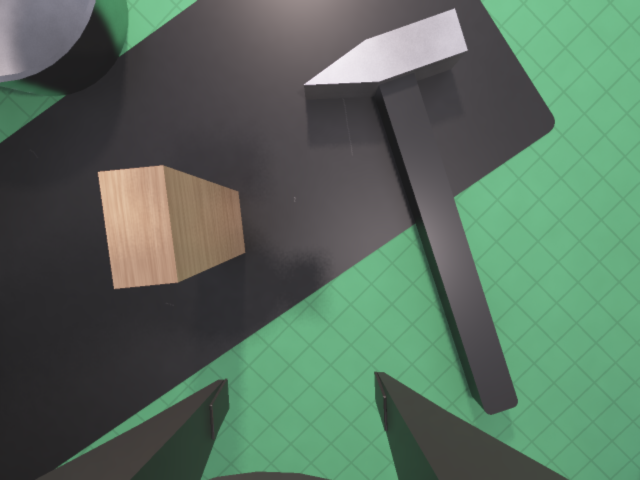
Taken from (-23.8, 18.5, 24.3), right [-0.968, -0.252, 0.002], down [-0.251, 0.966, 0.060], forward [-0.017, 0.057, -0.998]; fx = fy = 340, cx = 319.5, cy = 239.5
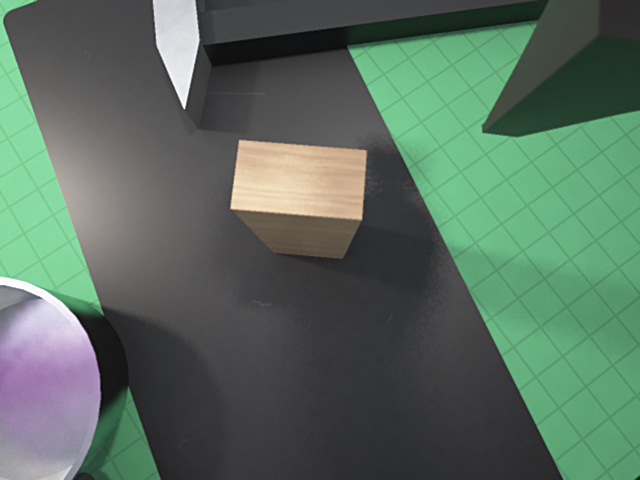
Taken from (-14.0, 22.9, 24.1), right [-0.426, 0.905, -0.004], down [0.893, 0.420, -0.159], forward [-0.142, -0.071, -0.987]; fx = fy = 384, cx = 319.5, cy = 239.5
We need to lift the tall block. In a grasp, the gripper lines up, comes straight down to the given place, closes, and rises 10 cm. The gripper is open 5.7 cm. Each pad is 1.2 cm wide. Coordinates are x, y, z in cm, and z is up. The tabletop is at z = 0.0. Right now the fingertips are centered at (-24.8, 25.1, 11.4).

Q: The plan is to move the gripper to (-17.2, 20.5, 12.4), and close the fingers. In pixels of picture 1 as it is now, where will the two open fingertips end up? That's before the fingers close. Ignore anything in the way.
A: (39, 229) and (202, 221)

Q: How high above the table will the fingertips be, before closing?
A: 12.4 cm

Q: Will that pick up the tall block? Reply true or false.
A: false

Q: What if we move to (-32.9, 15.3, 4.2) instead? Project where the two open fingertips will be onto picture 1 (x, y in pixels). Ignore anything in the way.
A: (434, 208) and (530, 204)

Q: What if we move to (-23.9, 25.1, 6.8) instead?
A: (235, 344) and (344, 339)
